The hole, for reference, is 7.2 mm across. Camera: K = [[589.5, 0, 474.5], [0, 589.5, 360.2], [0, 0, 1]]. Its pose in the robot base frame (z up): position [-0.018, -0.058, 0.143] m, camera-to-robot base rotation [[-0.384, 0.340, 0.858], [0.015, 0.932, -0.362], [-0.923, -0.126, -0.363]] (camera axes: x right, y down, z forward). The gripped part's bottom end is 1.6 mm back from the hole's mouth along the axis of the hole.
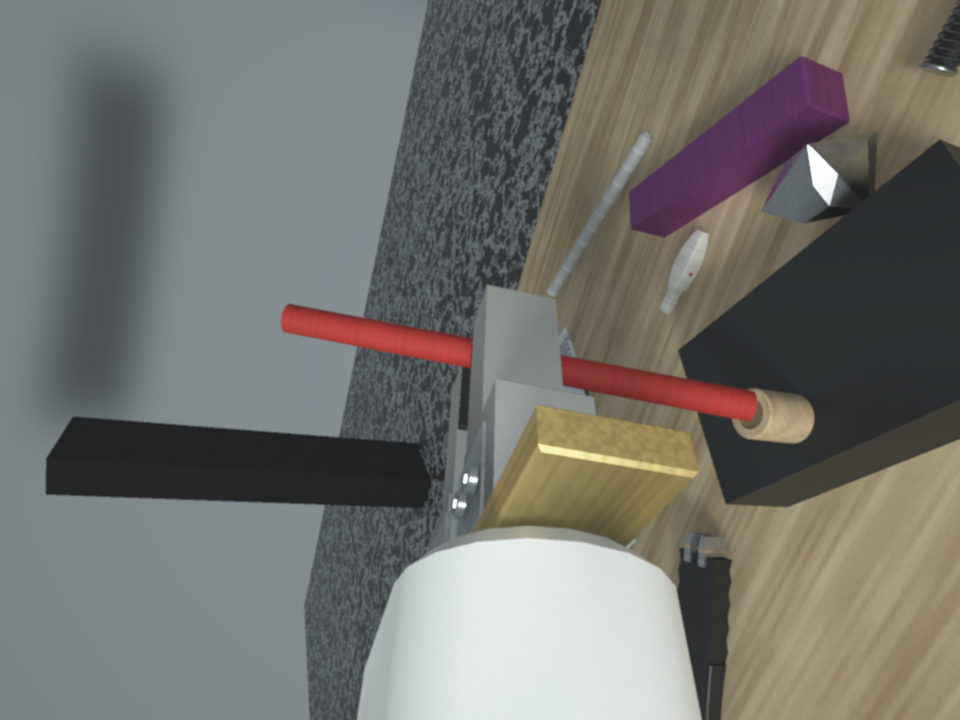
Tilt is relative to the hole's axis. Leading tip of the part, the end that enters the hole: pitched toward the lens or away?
Toward the lens
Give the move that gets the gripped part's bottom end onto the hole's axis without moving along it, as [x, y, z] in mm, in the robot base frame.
[1.8, 1.0, 0.0]
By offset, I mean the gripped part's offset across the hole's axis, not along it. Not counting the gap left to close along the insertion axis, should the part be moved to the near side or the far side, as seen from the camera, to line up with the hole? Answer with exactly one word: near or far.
far
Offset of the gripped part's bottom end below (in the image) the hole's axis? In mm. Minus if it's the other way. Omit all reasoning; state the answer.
-1.6
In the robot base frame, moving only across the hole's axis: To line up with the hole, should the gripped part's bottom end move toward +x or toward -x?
+x
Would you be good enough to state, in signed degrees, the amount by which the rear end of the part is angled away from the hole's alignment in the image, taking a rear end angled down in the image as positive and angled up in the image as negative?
-3.7°
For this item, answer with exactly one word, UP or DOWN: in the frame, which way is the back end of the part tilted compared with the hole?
UP
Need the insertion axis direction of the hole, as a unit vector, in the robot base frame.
[0.00, 0.00, -1.00]
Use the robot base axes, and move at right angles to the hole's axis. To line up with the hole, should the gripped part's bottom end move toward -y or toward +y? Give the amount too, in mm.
1.0 mm +y
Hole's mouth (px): (750, 413)
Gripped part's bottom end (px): (750, 406)
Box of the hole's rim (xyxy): [737, 397, 763, 429]
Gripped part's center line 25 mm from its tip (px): (638, 385)
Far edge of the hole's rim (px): (737, 411)
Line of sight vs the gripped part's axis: 68.3°
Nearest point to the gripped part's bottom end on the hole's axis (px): (744, 412)
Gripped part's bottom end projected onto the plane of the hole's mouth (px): (755, 406)
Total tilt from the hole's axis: 25.1°
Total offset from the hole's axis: 2.1 mm
